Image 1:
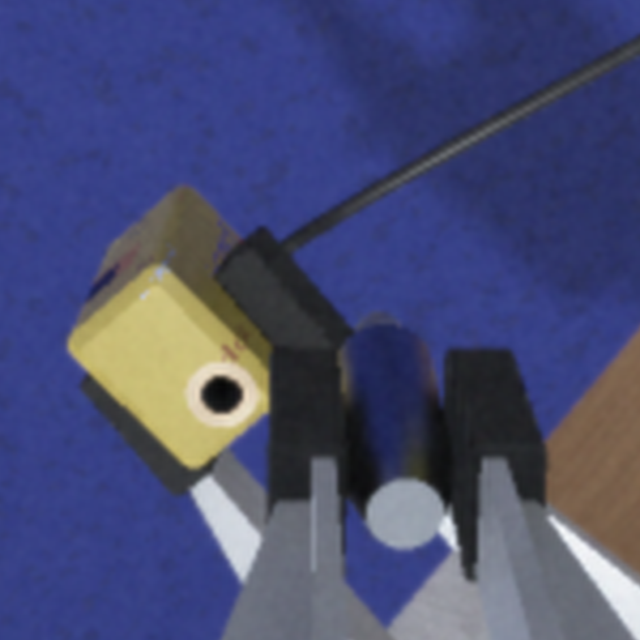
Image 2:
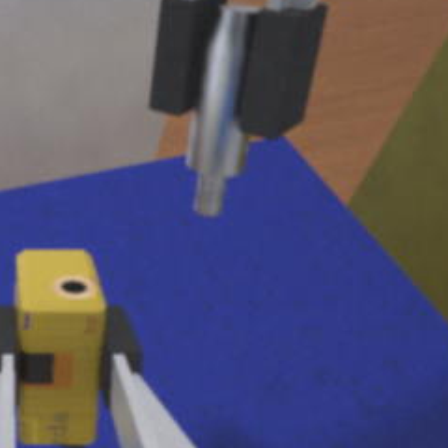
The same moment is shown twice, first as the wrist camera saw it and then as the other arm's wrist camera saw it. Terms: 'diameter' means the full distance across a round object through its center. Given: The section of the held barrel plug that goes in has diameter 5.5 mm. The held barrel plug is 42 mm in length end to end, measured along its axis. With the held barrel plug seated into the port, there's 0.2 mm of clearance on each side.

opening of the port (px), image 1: (221, 394)
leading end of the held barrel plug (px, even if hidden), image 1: (377, 329)
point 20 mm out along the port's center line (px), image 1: (209, 464)
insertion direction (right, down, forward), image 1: [0.01, -0.24, 0.97]
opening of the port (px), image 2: (74, 287)
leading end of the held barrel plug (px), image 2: (206, 213)
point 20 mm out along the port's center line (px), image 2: (78, 204)
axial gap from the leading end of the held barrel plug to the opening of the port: 18.4 mm
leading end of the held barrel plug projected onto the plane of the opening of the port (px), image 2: (196, 288)
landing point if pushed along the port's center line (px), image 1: (374, 276)
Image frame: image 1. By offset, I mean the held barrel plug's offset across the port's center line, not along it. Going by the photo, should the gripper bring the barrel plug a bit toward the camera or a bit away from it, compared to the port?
A bit away from the camera, 18.7 mm.
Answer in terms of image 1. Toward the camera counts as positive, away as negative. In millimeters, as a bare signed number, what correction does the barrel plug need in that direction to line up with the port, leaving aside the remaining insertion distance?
-18.7
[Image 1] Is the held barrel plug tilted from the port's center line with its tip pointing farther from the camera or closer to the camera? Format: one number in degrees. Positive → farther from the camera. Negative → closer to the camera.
-1
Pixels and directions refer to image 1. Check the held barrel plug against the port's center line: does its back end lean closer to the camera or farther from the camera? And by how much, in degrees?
1° farther
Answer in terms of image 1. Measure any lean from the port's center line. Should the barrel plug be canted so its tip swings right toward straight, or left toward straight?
Right
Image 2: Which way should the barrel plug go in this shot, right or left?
It should go left.
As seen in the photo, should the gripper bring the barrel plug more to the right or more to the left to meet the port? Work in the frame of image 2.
It should bring it more to the left.
